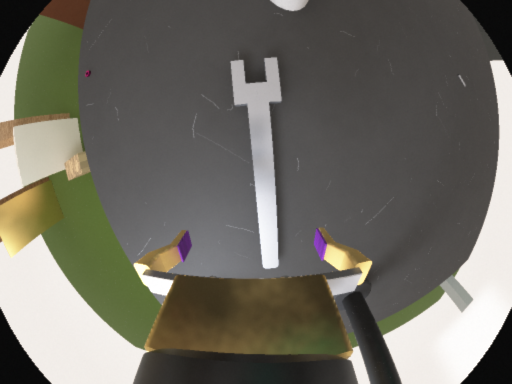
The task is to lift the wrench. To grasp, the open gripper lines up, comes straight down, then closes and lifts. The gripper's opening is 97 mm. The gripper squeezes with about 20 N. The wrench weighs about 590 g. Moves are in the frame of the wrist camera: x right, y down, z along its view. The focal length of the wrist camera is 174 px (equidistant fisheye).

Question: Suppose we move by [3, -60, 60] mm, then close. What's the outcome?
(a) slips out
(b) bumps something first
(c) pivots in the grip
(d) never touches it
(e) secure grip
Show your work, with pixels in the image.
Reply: Open fingertips: [212, 170] and [300, 168]
Their height above the table: 3 mm
Way in: clear.
The fingers overlap it by 9 mm from their tips.
Width at the pads: 21 mm
Once gripped, the pads press on it head-on.
Weight: about 590 g
Center of mass: [263, 166], 4 mm horizontally from the middle of where it's gripped
The pads can hold that.
Answer: e

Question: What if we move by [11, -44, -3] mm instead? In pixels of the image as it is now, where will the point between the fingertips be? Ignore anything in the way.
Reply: [266, 179]

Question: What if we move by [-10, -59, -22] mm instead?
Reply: [234, 153]

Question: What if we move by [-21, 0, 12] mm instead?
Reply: [226, 234]

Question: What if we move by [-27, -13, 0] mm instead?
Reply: [215, 221]

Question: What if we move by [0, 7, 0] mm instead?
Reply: [251, 247]

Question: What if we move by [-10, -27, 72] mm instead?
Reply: [244, 198]

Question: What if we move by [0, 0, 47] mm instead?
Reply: [252, 226]

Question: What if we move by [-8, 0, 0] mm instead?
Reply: [240, 238]
